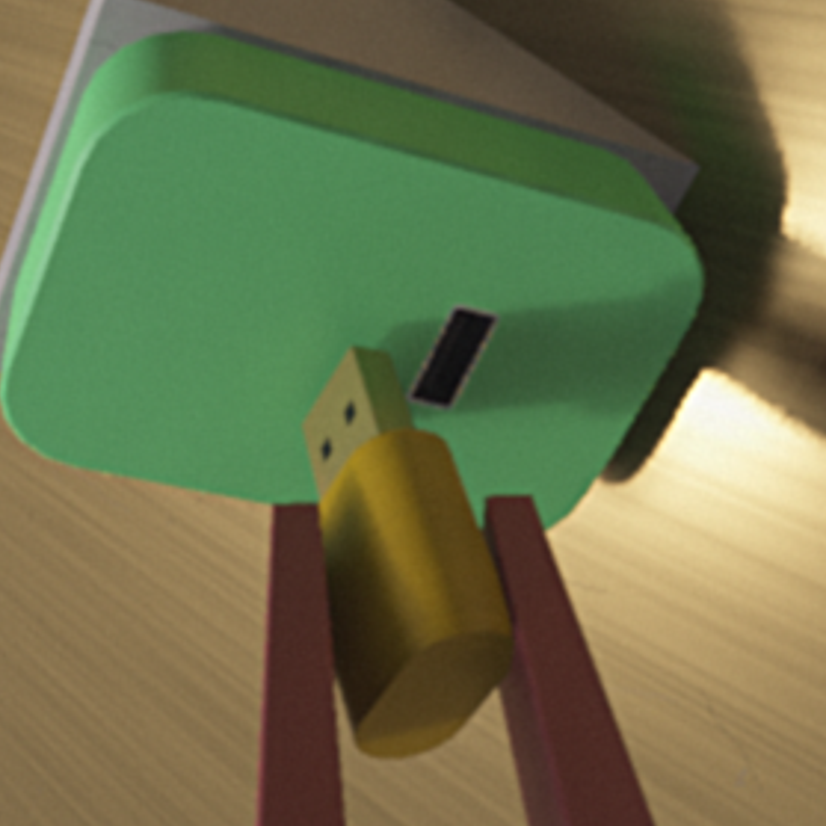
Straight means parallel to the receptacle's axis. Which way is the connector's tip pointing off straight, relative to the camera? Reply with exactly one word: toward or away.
toward
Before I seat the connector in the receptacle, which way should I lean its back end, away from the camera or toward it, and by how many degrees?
Toward the camera, by 8.8 degrees.
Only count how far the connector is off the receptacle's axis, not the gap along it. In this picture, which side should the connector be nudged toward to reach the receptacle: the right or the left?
It should be nudged toward the right.
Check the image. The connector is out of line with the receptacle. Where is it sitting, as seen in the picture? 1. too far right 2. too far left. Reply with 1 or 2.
2
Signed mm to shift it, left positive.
-11.5 mm
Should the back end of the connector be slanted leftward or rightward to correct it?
It should be slanted leftward.
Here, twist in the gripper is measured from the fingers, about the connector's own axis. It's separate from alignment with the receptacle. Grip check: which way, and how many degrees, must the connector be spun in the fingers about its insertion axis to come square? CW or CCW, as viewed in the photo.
CCW 24.9°
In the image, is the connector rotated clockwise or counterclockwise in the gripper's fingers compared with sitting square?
clockwise
